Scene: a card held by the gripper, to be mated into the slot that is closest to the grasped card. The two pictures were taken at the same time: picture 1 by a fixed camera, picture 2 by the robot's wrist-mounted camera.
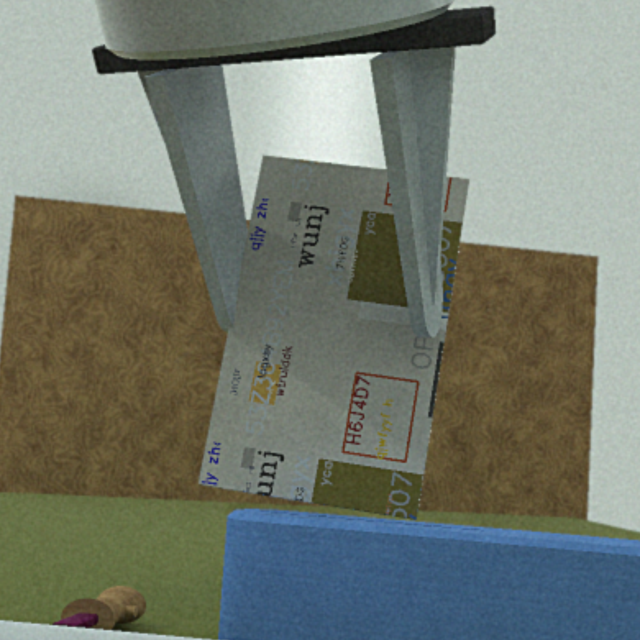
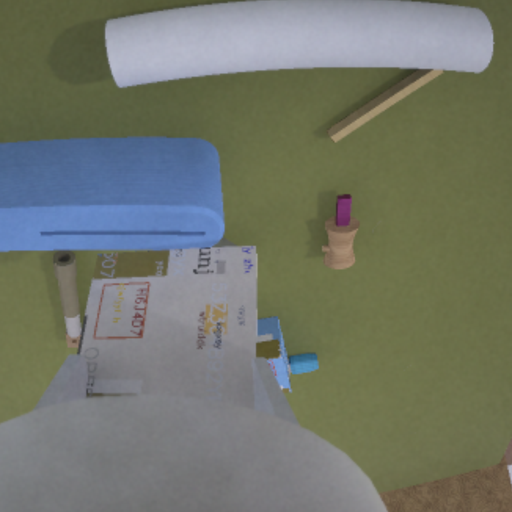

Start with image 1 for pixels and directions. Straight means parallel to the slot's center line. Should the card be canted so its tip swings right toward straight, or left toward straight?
Right

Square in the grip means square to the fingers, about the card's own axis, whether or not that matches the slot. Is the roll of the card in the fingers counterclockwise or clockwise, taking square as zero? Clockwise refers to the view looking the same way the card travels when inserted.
counterclockwise

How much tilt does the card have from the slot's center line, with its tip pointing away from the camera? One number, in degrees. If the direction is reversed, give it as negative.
-4

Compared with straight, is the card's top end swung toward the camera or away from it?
The top end is swung away from the camera.

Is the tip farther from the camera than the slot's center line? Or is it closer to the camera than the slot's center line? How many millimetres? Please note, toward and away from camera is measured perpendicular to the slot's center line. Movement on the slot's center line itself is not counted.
farther, 11 mm

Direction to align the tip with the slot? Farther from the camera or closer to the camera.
closer

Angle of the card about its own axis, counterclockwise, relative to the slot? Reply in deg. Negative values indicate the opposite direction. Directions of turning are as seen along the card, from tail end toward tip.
+12

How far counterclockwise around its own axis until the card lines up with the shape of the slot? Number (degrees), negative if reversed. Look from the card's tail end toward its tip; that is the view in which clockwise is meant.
-12
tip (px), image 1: [305, 502]
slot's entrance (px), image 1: [367, 520]
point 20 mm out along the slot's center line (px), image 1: [372, 432]
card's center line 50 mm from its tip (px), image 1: [341, 302]
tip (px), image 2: [174, 249]
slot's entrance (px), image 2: [120, 232]
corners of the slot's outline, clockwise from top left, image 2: [41, 231], [203, 231], [202, 235], [42, 235]
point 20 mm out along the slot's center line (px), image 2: [114, 278]
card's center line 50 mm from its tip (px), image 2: [158, 392]
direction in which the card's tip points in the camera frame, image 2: [0.08, -0.88, 0.47]
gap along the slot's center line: 3 mm
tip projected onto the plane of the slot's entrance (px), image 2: [174, 244]
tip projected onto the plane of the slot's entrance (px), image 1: [305, 513]

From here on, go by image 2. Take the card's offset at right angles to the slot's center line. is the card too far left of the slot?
no

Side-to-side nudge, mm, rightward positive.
-18 mm
